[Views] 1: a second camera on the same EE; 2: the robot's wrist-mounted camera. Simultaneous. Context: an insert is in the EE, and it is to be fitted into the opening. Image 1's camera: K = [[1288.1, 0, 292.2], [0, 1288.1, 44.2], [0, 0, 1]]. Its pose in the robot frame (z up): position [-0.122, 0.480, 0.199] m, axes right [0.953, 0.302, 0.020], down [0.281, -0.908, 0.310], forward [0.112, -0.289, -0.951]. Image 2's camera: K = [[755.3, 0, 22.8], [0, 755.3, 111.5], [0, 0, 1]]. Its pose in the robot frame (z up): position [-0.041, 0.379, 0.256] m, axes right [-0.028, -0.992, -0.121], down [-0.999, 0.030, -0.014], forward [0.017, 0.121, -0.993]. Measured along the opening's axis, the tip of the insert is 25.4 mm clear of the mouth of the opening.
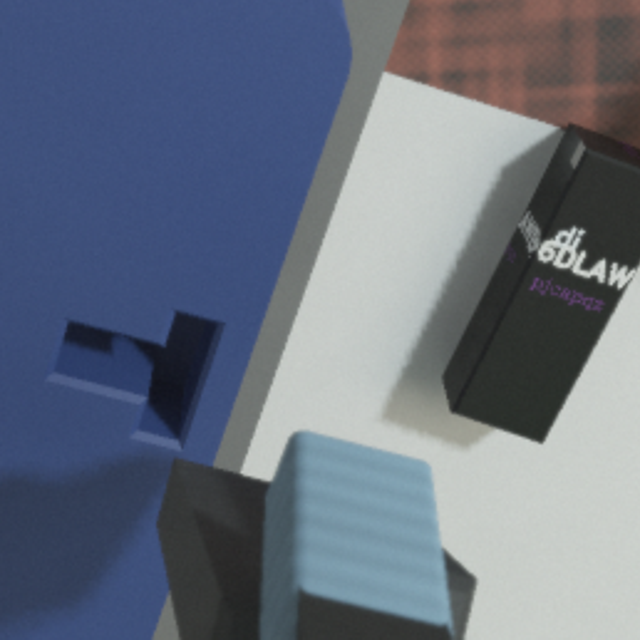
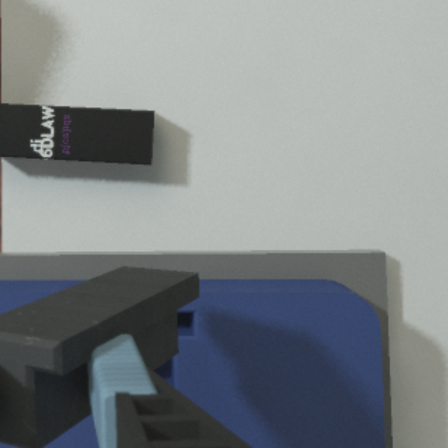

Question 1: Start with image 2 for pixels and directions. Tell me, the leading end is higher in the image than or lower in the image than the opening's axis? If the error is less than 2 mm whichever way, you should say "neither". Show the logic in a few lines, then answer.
Leading end at (163, 309), opening at (157, 350)
Gap along the axis ≈ 25.4 mm
Pushed straight in, it lands at (157, 288)
Its miss has a component of 62.3 px toward the top of the picture
Scale that way ≈ 3.34 px/mm
Offset = 62.3 / 3.34 = 18.7 mm
Final answer: Higher

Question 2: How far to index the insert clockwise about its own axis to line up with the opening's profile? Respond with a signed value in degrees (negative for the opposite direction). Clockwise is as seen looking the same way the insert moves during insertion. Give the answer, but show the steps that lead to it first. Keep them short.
Across its leading end, its midline runs from (161, 273) to (164, 345)
Matched to the opening, that would run from (161, 273) to (164, 345)
So it's rolled about 0°
Final answer: 0

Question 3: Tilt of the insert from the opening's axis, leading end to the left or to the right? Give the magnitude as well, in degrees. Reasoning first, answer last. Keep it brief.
Leading end at (163, 309)
50 mm back along its center line: (67, 361)
If it were straight, that would be at (178, 369)
The difference has a component of 110.9 px to the left
At about 4.86 px/mm, that's 110.9 / 4.86 = 22.8 mm
Its back end leans asin(22.8 / 50) = 27° that way, so its leading end points to the right
Final answer: Right, 27°

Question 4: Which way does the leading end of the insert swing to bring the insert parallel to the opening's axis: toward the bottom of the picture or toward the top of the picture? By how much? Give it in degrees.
Down, 1°

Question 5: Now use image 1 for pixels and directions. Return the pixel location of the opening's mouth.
(129, 368)

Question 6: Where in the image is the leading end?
(240, 507)

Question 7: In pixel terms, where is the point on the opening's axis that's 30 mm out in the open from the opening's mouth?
(106, 492)

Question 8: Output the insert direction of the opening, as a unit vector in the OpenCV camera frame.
[-0.02, -0.31, 0.95]

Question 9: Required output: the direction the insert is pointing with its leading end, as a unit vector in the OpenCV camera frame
[-0.15, 0.14, 0.98]

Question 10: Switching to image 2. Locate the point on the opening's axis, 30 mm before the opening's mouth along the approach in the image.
(164, 385)

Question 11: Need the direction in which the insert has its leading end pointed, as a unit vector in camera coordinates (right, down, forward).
[0.56, -0.01, 0.83]

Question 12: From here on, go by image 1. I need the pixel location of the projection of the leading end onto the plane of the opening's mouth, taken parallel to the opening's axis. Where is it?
(243, 402)

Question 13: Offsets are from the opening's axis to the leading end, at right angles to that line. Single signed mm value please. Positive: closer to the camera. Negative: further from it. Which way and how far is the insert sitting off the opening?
-4.1

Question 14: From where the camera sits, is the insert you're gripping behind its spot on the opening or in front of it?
Behind

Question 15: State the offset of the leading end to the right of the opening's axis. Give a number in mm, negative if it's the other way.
18.2
